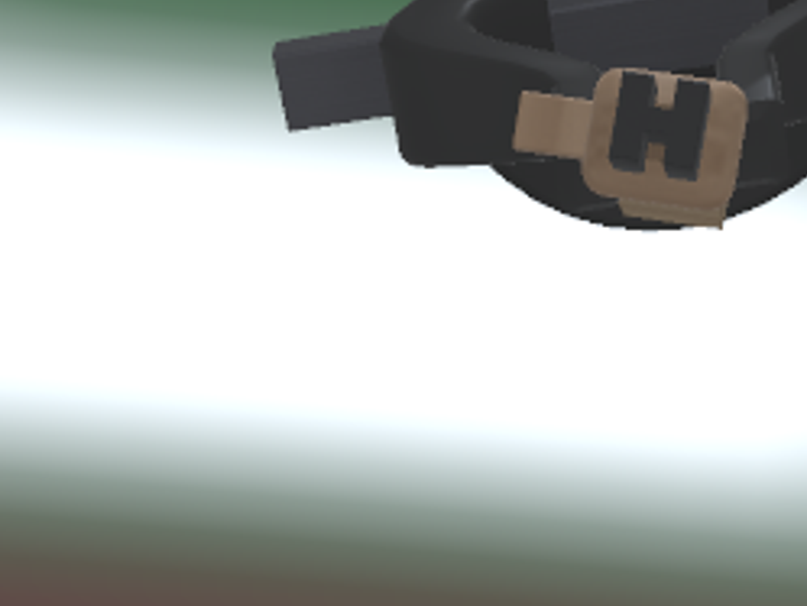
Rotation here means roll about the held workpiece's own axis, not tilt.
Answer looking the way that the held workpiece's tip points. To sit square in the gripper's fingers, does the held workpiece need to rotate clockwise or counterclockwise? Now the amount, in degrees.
17 deg clockwise
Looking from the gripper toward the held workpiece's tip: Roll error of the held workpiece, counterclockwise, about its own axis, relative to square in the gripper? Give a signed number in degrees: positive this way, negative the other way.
17
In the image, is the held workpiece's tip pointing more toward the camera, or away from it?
toward
